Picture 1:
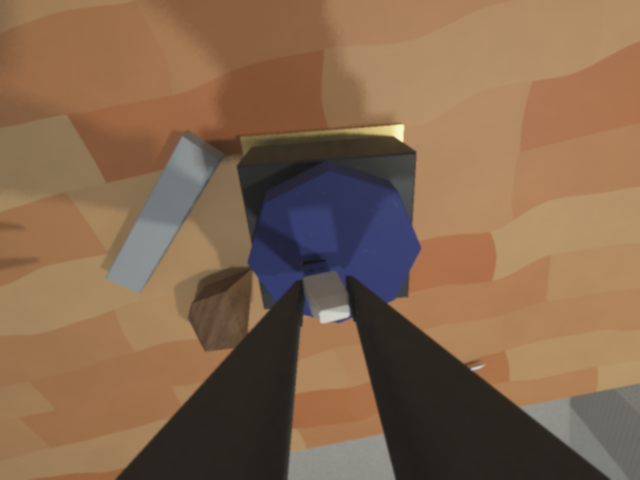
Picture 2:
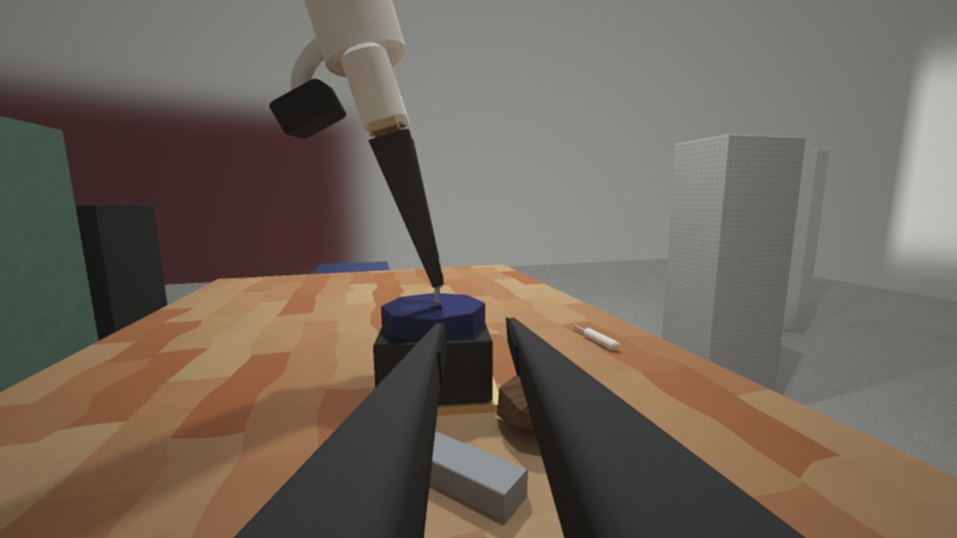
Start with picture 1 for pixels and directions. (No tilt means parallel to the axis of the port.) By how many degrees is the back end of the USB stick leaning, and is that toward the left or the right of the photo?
13°, toward the right.

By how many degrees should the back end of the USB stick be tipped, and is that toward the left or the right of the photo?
13°, toward the left.
